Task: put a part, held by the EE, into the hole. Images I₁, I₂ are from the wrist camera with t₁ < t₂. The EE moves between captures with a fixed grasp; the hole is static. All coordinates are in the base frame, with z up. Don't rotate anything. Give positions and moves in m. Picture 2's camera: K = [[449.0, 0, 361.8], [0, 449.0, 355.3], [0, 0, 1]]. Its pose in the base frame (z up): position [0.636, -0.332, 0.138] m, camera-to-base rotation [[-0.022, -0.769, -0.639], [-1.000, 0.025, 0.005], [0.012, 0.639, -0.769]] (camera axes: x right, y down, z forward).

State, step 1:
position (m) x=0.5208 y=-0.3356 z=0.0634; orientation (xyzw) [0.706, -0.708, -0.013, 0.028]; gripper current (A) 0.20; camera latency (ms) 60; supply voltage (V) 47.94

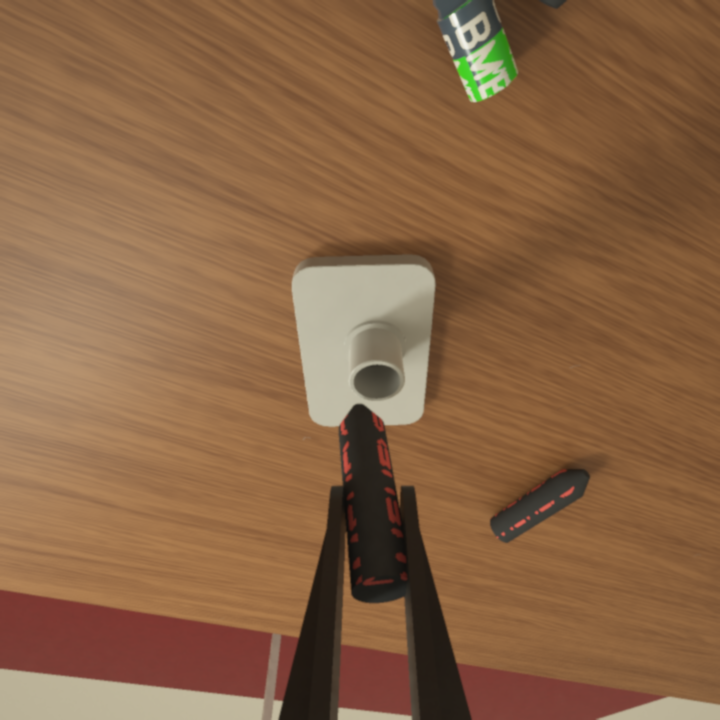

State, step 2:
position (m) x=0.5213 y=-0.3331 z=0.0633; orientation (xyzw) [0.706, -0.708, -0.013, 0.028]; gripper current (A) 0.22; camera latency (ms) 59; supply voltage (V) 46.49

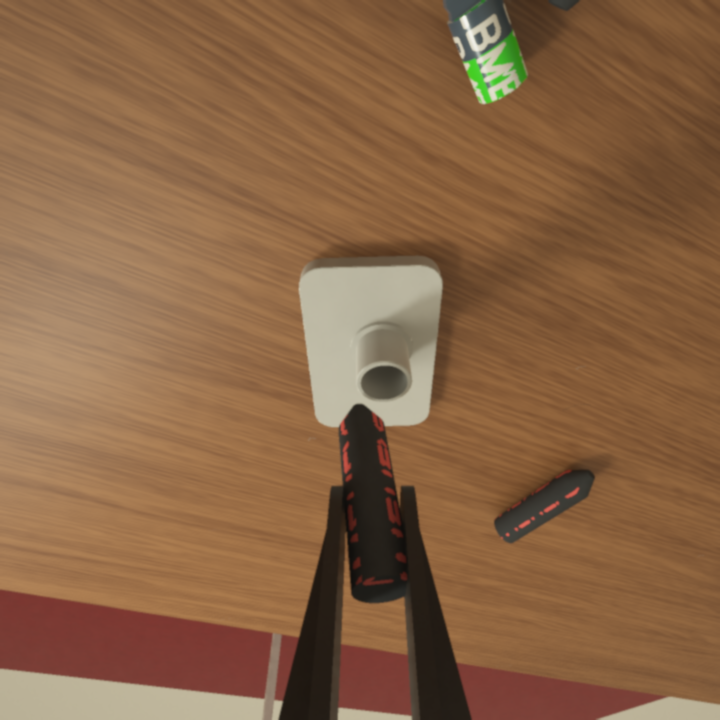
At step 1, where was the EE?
x=0.5208 y=-0.3356 z=0.0634
